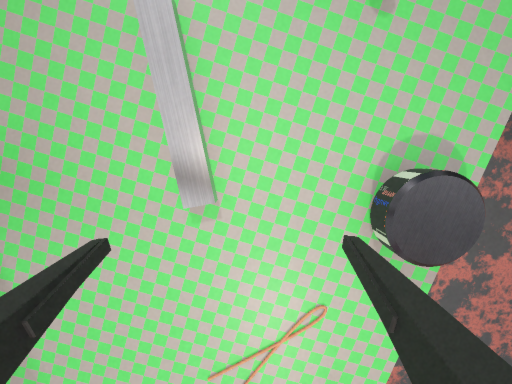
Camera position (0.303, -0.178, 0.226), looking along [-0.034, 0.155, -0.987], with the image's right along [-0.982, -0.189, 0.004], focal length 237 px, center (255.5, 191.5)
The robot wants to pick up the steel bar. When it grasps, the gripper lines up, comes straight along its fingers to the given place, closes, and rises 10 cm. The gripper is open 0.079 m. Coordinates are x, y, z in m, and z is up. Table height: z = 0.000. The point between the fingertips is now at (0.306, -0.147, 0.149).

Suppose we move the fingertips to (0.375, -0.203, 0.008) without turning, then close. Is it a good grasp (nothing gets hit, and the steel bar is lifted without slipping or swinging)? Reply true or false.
true

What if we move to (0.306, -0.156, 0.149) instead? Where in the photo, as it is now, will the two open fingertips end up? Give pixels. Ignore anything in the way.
(112, 217) and (349, 214)

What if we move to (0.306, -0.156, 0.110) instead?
(159, 197) and (318, 195)
